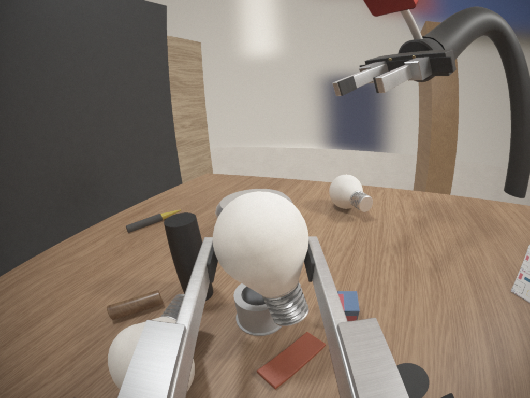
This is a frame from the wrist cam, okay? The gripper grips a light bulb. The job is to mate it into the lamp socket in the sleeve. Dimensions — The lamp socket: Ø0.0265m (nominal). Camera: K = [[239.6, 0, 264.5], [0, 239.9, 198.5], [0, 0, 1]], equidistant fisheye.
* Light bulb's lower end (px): [291, 314]
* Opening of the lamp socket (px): [258, 293]
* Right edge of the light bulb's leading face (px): [307, 309]
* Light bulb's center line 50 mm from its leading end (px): [265, 252]
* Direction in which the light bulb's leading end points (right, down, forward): [0.35, 0.93, 0.15]
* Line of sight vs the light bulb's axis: 53 degrees
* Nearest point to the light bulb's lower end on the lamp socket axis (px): [257, 289]
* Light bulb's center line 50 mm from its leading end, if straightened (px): [290, 255]

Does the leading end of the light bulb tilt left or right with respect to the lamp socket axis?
Right

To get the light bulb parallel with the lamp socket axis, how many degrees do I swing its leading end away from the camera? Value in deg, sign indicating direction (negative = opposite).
12

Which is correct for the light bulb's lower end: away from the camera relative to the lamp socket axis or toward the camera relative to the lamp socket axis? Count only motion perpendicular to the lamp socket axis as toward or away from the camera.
Toward

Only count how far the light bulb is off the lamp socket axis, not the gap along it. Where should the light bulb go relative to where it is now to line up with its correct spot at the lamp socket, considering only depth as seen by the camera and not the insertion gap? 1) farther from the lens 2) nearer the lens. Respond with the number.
1
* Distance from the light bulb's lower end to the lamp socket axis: 36.7 mm
